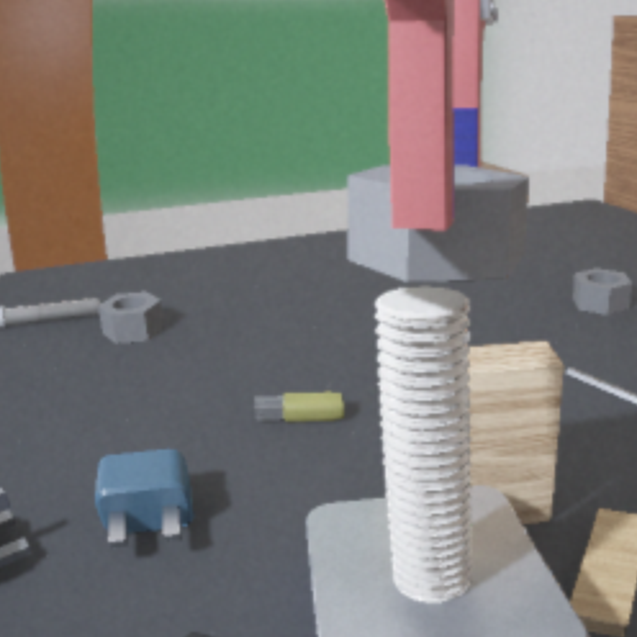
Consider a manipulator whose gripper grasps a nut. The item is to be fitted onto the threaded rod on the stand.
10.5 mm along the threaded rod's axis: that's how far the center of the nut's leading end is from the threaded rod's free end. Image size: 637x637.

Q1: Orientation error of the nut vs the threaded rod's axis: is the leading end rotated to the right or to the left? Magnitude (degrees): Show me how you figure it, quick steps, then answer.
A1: Leading end at x=438, y=258
10 mm back along its center line: x=440, y=218
If it were straight, that would be at x=438, y=218
The difference has a component of 1.8 px to the right
At about 4.15 px/mm, that's 1.8 / 4.15 = 0.4 mm
Its back end leans asin(0.4 / 10) = 2° that way, so its leading end points to the left
=> Left, 2°
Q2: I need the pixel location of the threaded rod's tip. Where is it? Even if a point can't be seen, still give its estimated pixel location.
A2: x=422, y=299
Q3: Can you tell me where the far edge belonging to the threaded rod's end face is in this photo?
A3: x=422, y=286
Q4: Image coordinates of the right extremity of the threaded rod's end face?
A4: x=466, y=298
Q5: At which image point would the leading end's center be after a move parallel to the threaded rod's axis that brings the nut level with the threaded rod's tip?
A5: x=439, y=299
